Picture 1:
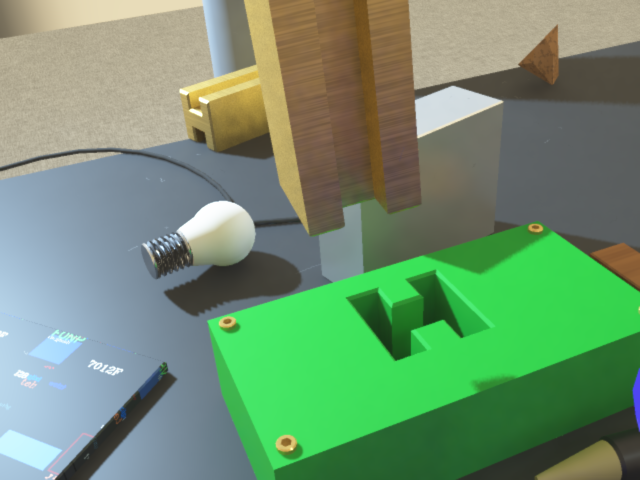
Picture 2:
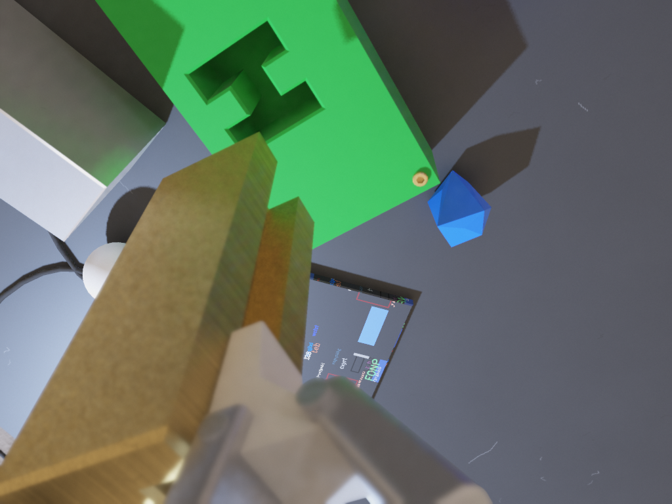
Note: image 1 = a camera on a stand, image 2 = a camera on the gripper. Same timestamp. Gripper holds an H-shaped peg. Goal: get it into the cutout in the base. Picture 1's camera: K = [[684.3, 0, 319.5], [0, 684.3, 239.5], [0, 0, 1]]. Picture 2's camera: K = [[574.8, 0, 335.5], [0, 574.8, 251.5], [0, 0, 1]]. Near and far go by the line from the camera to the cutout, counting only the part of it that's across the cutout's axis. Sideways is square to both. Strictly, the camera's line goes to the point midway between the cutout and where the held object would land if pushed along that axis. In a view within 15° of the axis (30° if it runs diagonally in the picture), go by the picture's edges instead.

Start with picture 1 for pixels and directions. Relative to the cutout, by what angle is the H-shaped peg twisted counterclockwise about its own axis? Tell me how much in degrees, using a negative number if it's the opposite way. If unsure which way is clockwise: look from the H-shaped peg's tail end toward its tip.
-5
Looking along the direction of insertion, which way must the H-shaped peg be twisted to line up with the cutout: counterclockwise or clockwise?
counterclockwise
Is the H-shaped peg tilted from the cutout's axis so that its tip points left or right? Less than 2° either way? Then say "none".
Right
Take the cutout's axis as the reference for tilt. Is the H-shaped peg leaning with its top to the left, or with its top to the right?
Top to the left
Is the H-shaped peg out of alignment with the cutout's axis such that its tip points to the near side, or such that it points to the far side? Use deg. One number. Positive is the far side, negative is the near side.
2
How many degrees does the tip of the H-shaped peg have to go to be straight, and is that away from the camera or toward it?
2°, toward the camera
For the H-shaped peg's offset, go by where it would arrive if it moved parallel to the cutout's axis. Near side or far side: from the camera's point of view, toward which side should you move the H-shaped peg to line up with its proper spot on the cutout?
Near side
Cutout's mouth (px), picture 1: [417, 311]
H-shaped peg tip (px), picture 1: [347, 197]
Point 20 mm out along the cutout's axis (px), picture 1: [417, 259]
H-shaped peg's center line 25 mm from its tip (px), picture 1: [336, 118]
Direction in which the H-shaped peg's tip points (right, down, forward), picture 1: [0.14, 0.82, 0.55]
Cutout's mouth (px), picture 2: [255, 91]
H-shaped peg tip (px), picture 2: [241, 198]
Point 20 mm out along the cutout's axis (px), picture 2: [244, 109]
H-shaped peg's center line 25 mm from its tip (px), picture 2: [226, 245]
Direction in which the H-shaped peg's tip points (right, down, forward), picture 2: [0.01, -0.57, 0.82]
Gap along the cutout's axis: 42.1 mm
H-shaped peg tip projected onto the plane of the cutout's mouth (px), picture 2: [263, 148]
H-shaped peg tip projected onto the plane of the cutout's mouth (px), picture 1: [353, 311]
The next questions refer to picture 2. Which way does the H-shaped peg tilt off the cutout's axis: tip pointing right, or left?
Left
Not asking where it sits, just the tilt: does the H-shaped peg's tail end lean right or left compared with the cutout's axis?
Right
